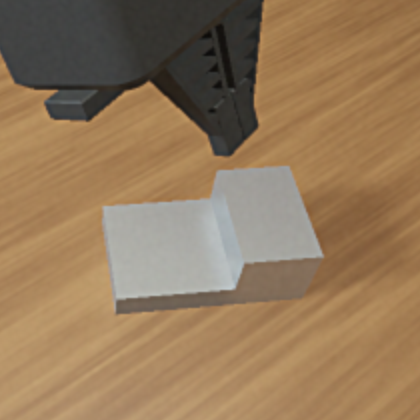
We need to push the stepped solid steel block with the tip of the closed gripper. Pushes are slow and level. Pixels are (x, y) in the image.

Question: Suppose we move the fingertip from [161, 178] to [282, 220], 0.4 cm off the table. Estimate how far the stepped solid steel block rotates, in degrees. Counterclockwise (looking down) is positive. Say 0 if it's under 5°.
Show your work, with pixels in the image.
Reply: In the image, it goes mostly right.
The center of mass is at [223, 242]. Projected to the push's height, it's at [220, 253].
The push's line passes above the center of mass.
Pushing right, above the center of mass, turns it clockwise.
Answer: -25
